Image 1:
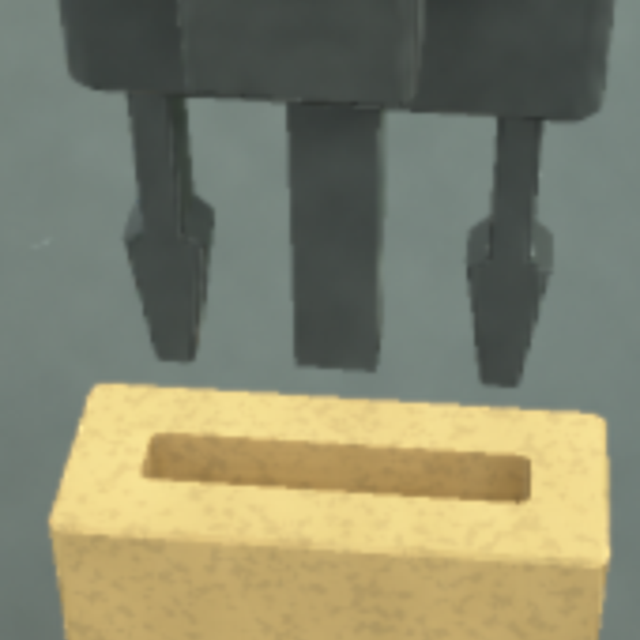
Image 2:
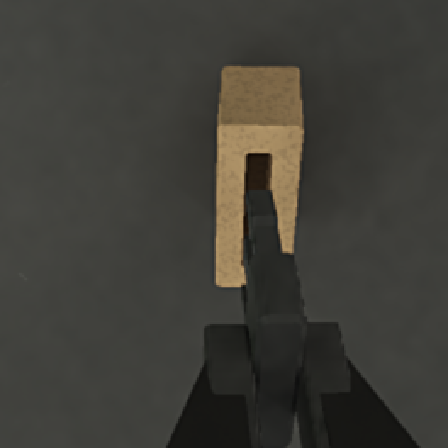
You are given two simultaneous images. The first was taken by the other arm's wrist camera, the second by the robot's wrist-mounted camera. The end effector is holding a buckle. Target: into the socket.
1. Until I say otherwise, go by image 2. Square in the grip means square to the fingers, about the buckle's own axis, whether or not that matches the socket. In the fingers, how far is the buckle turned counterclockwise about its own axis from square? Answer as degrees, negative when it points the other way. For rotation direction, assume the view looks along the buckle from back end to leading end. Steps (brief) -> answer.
Across its leading end, its midline runs from (243, 245) to (267, 244)
Square in the fingers, that would run from (243, 245) to (267, 244)
So it's rolled about 0°
So: 0
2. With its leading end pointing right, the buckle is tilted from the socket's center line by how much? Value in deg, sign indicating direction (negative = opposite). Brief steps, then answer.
Leading end at (255, 245)
30 mm back along its center line: (269, 346)
If it were straight, that would be at (254, 347)
The difference has a component of 15.8 px right
At about 5.68 px/mm, that's 15.8 / 5.68 = 2.8 mm
Its back end leans asin(2.8 / 30) = 5° that way, so its leading end points left
So: -5
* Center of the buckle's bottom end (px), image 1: (339, 350)
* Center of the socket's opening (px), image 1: (336, 467)
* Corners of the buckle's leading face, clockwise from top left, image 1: (166, 313), (522, 339), (519, 388), (153, 360)
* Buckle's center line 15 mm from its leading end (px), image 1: (338, 182)
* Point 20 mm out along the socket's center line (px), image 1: (336, 247)
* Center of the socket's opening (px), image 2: (255, 213)
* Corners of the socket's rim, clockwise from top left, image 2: (245, 152), (272, 152), (265, 268), (241, 268)
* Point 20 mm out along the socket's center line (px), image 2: (255, 273)
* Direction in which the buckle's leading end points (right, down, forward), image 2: [-0.02, -0.72, 0.70]
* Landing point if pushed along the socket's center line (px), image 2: (256, 213)
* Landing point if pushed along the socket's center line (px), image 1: (339, 467)
